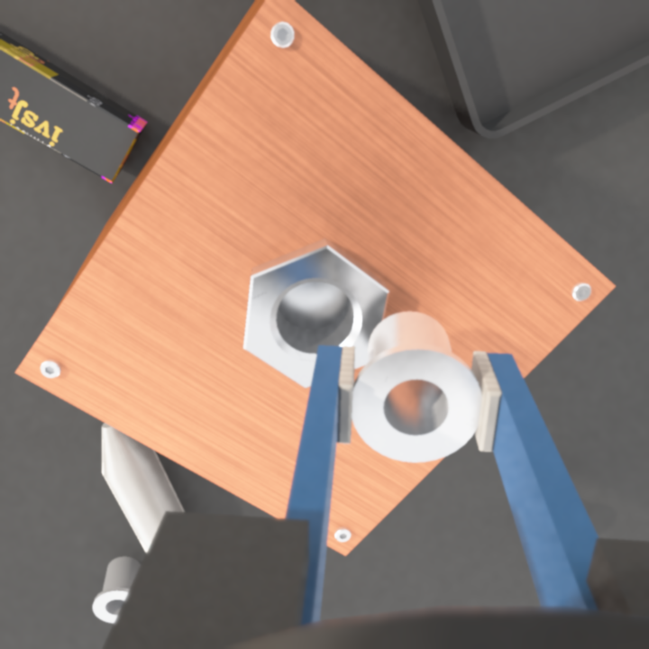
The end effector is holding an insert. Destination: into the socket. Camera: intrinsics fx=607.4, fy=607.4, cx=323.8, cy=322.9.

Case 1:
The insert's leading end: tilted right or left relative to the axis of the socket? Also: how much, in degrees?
Right, 8°
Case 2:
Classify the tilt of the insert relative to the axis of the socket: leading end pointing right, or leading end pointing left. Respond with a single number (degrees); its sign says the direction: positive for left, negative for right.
-8
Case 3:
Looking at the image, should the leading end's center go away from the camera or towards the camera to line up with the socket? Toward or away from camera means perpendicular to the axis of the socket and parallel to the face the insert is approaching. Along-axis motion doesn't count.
Towards
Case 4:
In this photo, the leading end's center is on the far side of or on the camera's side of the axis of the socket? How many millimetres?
Far side, 9 mm
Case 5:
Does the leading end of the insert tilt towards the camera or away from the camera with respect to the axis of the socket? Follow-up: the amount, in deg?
Away, 3°
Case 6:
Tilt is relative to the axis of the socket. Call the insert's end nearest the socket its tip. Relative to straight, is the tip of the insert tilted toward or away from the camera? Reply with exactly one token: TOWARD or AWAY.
AWAY
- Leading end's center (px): (408, 348)
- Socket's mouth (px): (315, 321)
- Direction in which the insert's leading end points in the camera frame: [0.07, -0.40, 0.92]
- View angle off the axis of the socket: 24°
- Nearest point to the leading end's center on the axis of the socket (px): (317, 335)
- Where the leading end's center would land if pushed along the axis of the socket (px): (402, 334)
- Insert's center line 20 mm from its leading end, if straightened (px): (432, 401)
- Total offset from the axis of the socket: 18 mm
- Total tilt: 9°
